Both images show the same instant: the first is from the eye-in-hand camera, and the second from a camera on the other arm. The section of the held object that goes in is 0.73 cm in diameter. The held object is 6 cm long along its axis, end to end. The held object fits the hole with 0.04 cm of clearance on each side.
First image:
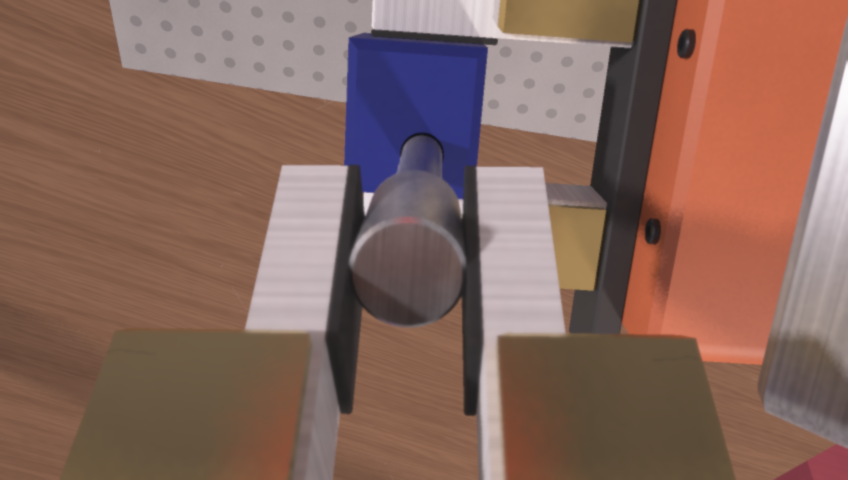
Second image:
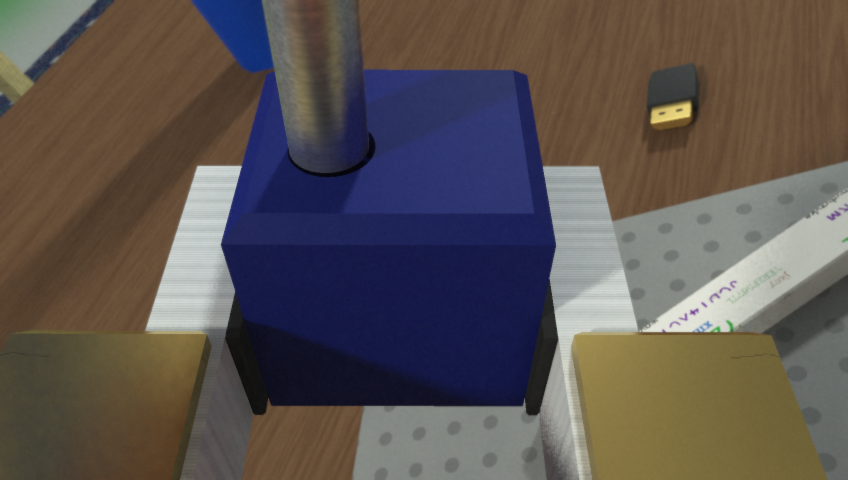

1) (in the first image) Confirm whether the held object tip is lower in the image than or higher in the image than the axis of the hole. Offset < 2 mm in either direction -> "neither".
neither
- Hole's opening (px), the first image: (422, 154)
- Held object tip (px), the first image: (421, 155)
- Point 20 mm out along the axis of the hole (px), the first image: (419, 179)
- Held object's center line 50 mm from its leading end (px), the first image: (411, 242)
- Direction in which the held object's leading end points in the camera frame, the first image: [0.02, -0.31, 0.95]
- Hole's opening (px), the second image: (331, 147)
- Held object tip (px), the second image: (329, 146)
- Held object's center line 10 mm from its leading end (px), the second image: (317, 49)
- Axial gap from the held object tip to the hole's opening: 0 mm
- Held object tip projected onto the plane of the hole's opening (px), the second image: (329, 147)
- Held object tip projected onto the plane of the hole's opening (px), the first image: (421, 155)
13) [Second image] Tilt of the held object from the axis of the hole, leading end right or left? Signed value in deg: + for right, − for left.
0
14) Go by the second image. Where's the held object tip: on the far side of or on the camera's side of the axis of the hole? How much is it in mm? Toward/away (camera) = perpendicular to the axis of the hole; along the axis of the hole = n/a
0 mm
